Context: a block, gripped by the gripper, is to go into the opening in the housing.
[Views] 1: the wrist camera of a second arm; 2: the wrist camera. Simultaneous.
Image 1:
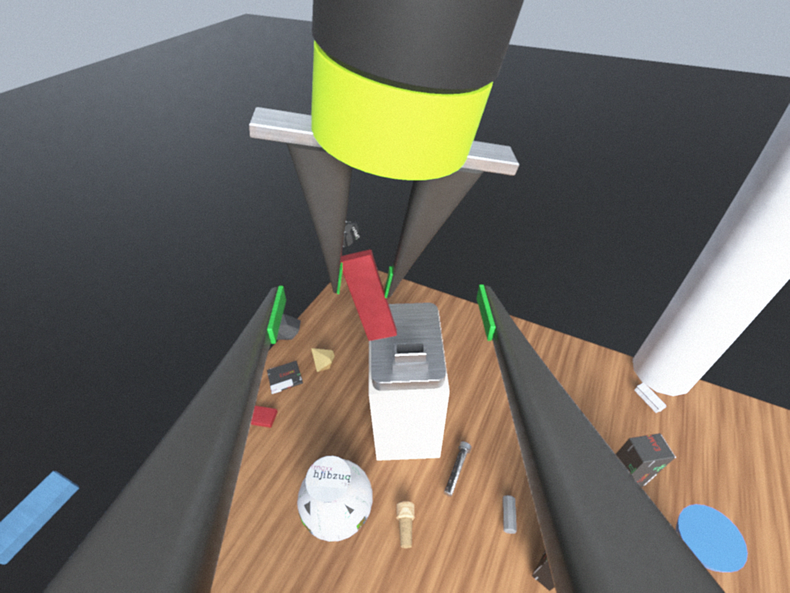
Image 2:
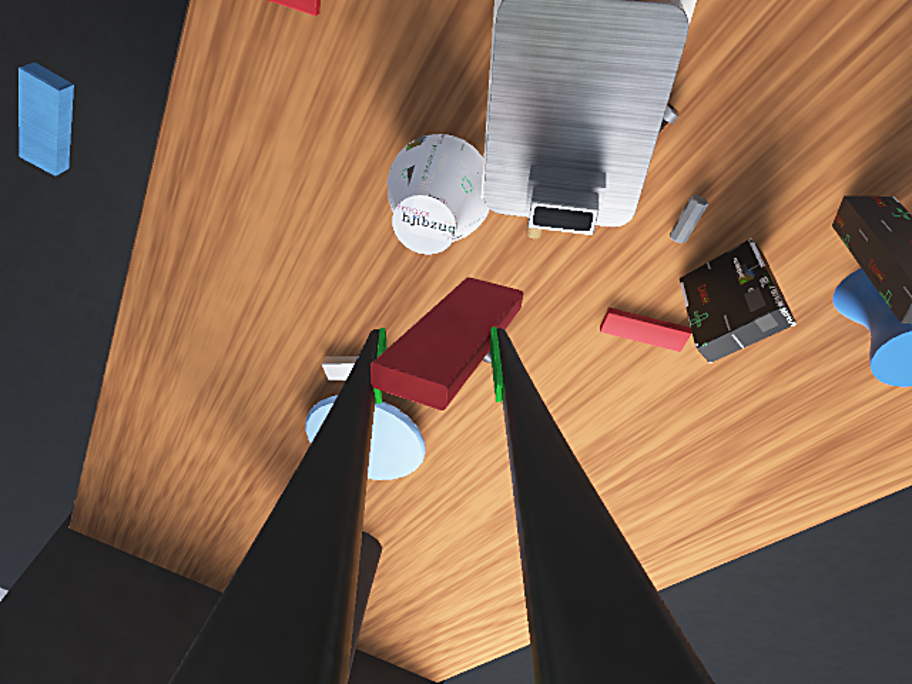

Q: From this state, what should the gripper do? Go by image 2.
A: Tilt the block's back end 13° right and 17° to the far side, pivoting on its leading end. Move the block 18.8 mm right and 9.4 mm to the near side. Then slide it straight in.
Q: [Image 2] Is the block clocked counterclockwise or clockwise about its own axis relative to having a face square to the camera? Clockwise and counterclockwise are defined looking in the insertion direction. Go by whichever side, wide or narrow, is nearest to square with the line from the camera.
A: counterclockwise
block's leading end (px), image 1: (382, 335)
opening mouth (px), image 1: (410, 348)
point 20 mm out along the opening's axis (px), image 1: (410, 332)
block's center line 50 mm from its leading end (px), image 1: (360, 270)
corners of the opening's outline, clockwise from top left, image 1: (396, 344), (423, 343), (424, 352), (396, 353)
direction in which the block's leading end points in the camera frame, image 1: [0.25, 0.80, 0.54]
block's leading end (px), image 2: (493, 293)
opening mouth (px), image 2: (562, 219)
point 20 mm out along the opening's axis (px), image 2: (560, 253)
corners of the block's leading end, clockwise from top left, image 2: (466, 275), (524, 290), (520, 311), (463, 296)
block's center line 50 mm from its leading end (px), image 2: (426, 366)
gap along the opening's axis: 32.1 mm
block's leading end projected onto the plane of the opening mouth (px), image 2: (504, 236)
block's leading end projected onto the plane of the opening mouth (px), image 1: (384, 361)
